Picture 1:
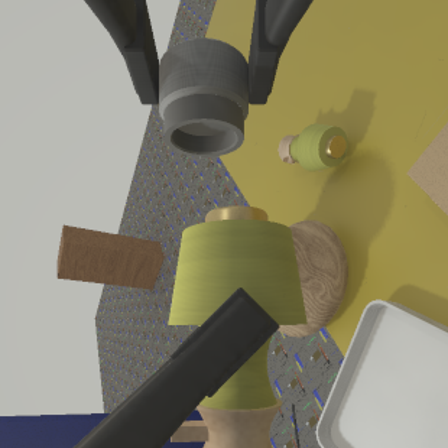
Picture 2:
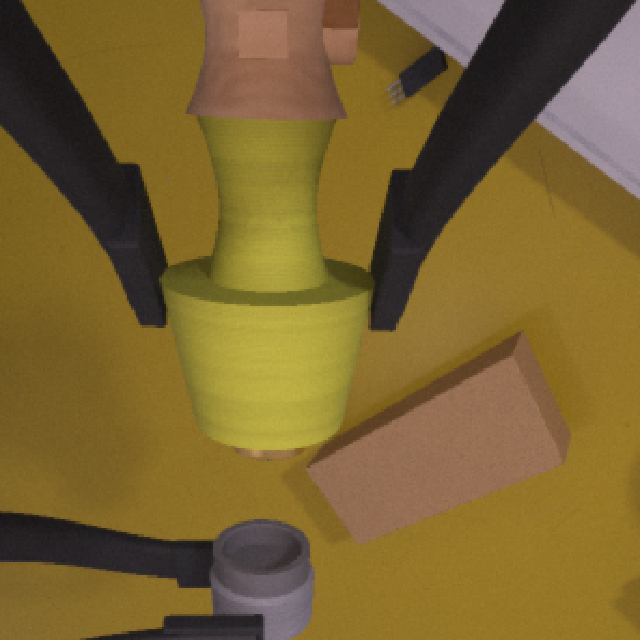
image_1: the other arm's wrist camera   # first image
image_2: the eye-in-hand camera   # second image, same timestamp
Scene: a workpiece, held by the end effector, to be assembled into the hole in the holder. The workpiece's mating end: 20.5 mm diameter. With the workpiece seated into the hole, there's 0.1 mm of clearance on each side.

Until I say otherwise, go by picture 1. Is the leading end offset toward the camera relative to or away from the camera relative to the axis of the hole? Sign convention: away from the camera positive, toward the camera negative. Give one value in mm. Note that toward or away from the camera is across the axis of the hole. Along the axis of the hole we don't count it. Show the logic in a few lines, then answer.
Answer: Picture 1: leading end at (236, 214), hole at (204, 139)
Picture 2: leading end at (269, 442), hole at (261, 545)
Let g be the gap along the axis, d the offset away from picture 1's camera, and s the offset to the right in picture 1
s ≈ 10.5 mm
In picture 1 it looks 22.4 mm out along the axis: 0.9 g + 0.43 d - 0.02 s = 22.4
In picture 2 it looks 2.4 mm across the axis (right is positive): 1.0 d - 0.03 s = 2.4
Solving: g = 23.8 mm, d = 2.7 mm
Answer: 2.7
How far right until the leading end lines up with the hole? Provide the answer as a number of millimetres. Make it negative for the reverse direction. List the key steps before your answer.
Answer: Leading end at (236, 214), hole at (204, 139)
Gap along the axis ≈ 23.8 mm
Pushed straight in, it lands at (236, 143)
Its miss has a component of 32.0 px right
Scale that way ≈ 3.05 px/mm
Offset = 32.0 / 3.05 = 10.5 mm
Answer: -10.5
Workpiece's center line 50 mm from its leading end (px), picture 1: (237, 367)
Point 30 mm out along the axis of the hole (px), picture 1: (204, 231)
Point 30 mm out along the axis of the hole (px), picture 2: (259, 437)
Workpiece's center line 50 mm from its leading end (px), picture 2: (267, 193)
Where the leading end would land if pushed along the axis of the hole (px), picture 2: (269, 524)
